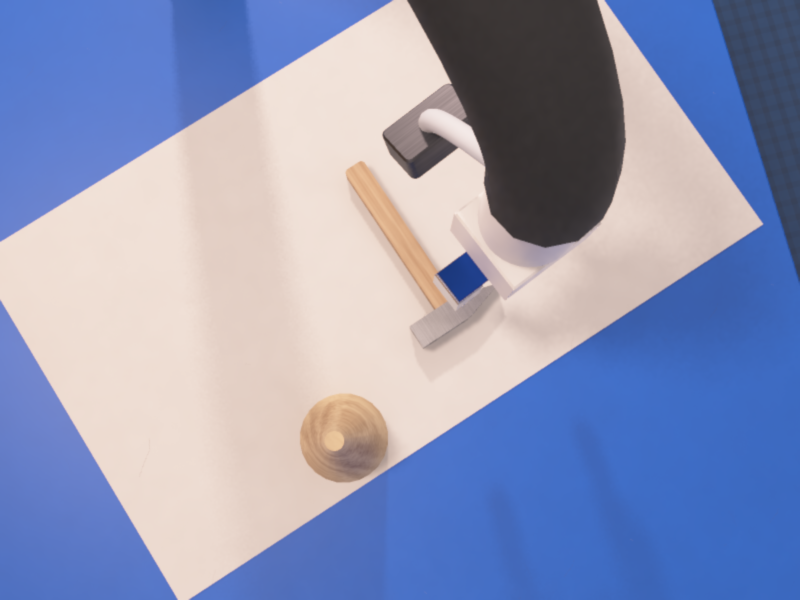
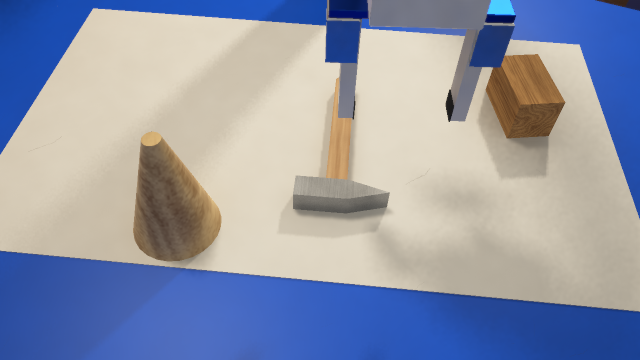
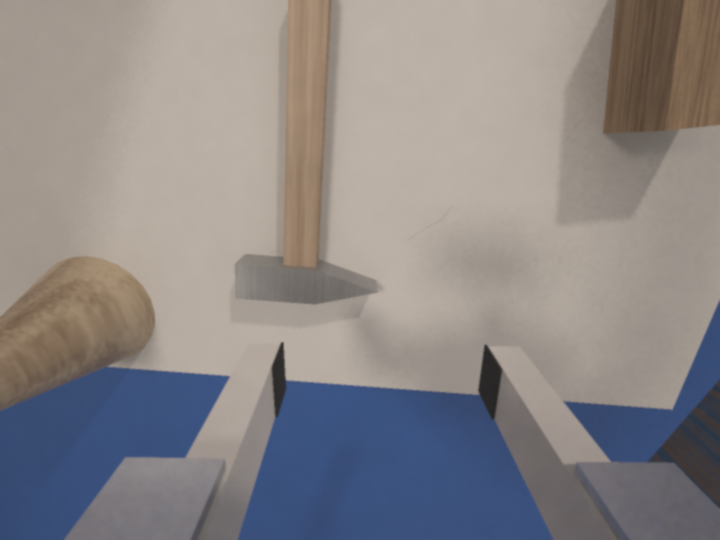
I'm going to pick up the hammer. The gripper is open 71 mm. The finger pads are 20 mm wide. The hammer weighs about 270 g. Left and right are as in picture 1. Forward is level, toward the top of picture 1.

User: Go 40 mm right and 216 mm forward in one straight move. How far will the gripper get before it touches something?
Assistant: All the way
